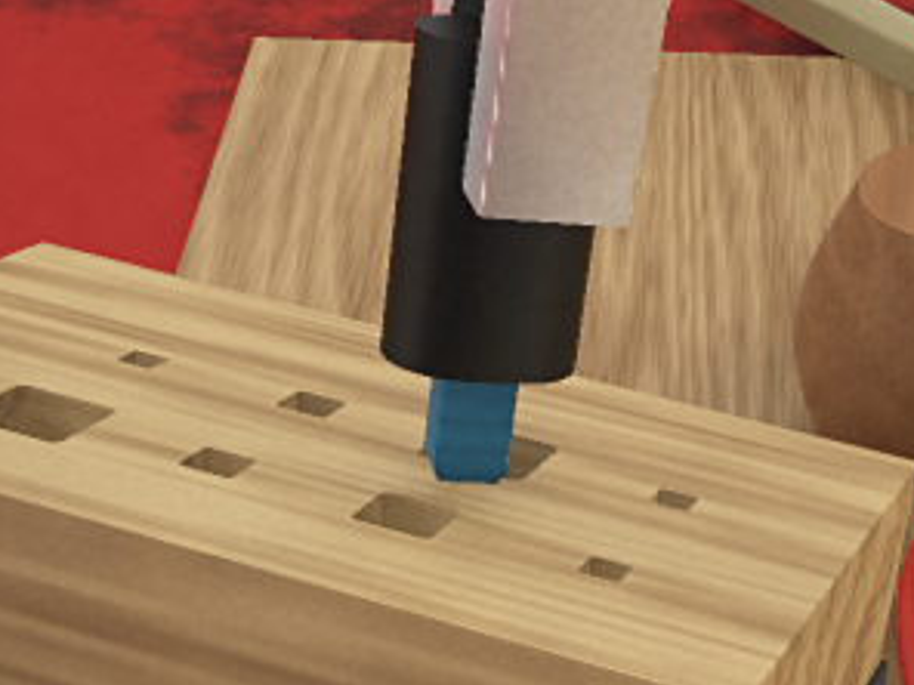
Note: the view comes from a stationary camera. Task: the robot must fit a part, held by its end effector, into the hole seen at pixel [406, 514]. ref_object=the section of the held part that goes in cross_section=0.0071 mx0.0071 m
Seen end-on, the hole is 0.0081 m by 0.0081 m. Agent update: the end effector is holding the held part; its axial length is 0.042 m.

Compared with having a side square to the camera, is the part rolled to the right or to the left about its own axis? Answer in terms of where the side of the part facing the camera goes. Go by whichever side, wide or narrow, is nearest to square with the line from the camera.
Right
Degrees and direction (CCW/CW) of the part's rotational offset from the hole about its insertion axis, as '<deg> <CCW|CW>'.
32 CCW
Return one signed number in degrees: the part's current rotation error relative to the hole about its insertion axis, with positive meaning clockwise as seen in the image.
-32
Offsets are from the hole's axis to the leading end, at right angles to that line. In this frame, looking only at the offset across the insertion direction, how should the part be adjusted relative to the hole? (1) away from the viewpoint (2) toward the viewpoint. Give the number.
2
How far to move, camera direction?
8 mm toward the camera.
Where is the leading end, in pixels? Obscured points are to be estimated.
(463, 470)
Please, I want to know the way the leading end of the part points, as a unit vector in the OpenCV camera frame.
[-0.14, 0.94, 0.33]
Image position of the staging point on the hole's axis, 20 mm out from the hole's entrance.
(431, 309)
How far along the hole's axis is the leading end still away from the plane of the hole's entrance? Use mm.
2 mm
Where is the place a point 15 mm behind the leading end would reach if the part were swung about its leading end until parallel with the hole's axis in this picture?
(482, 322)
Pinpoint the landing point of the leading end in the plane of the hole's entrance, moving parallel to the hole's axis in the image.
(461, 486)
